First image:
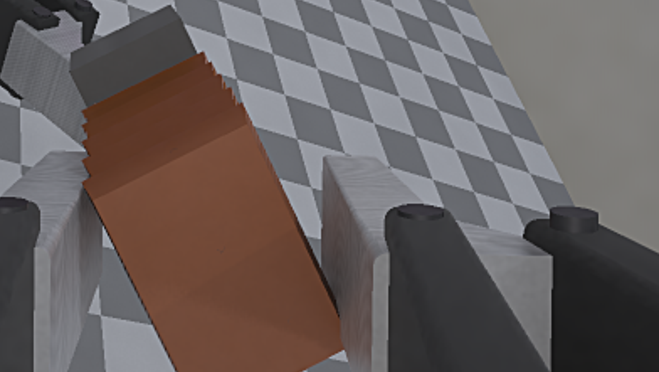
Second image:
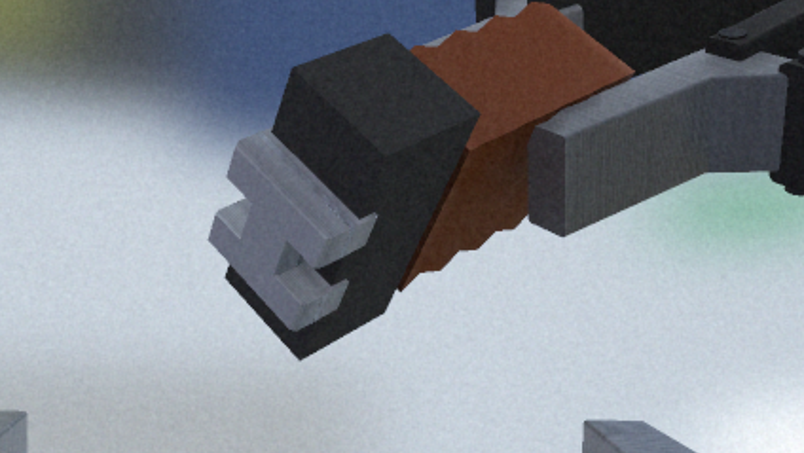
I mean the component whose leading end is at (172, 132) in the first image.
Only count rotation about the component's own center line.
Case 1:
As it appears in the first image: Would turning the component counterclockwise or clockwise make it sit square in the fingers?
Clockwise

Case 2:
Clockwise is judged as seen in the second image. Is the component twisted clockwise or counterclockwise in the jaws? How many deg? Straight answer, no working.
26 deg clockwise

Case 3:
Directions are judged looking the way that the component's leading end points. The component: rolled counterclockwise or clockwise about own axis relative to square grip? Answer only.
Counterclockwise
